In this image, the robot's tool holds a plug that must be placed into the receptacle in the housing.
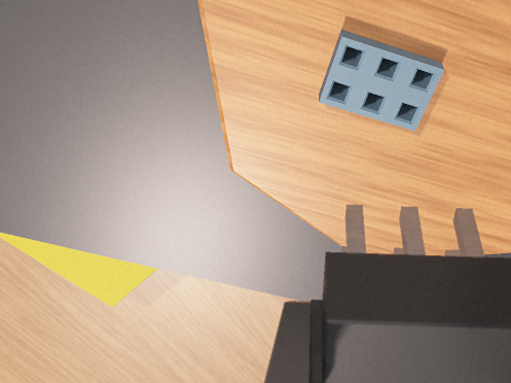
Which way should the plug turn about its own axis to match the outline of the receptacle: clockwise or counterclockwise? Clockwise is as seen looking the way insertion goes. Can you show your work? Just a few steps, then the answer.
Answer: Across its leading end, its midline runs from [343, 231] to [465, 235]
Matched to the receptacle, that would run from [347, 218] to [459, 248]
So it's rolled about 16° counterclockwise
Answer: Clockwise

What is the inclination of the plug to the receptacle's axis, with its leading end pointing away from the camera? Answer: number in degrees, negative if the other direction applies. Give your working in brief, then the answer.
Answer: If it were straight, the plug would be seen about 38° from end-on
It's seen about 41° from end-on
Its tail end leans 41 - 38 = 3° away from the camera, so its leading end points towards the camera
Answer: -3

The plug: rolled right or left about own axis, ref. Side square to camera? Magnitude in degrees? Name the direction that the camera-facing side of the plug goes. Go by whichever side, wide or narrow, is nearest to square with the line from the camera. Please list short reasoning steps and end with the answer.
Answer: Across its leading end, its midline runs from [343, 231] to [465, 235]
Square to the camera, that would run from [344, 243] to [466, 224]
So it's rolled about 14° right
Answer: Right, 14°

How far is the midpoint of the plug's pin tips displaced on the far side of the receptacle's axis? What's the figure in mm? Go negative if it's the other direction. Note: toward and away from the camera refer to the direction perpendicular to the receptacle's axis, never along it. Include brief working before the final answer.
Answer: Leading end at [404, 233], receptacle at [380, 86]
Gap along the axis ≈ 55.7 mm
Pushed straight in, it lands at [375, 72]
Its miss has a component of 14.5 px towards the camera
Scale that way ≈ 4.44 px/mm
Offset = 14.5 / 4.44 = 3.3 mm
Answer: -3.3

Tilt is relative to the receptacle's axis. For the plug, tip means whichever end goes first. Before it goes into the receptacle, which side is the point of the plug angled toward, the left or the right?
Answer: It's angled toward the right.

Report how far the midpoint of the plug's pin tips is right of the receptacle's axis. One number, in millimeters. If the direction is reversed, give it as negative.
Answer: -0.6

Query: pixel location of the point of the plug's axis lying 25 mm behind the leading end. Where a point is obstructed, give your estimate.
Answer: [422, 363]

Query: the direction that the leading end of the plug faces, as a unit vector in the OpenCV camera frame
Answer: [0.01, -0.73, 0.69]
